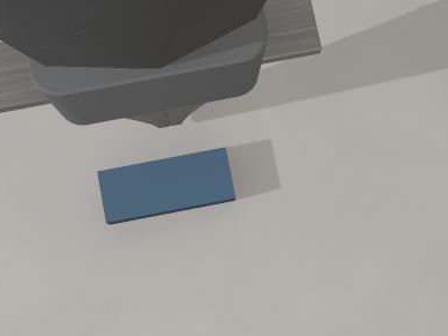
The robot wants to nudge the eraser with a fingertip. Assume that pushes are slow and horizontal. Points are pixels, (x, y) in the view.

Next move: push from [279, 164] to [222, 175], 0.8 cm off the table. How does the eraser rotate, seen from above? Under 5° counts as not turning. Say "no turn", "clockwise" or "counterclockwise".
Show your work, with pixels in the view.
In the view, it goes mostly left.
The center of mass is at [167, 186].
The push's line passes through the center of mass.
Pushing left, through the center of mass, slides it with almost no turn.
Answer: no turn
